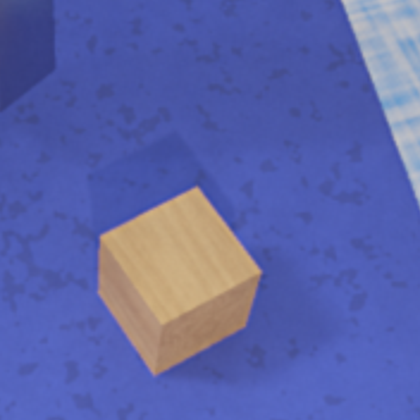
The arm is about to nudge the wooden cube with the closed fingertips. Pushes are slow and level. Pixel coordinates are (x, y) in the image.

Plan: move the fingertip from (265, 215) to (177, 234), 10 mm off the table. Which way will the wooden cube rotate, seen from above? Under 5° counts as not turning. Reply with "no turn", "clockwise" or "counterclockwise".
counterclockwise

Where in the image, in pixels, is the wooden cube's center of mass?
(175, 283)

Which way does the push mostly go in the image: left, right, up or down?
left
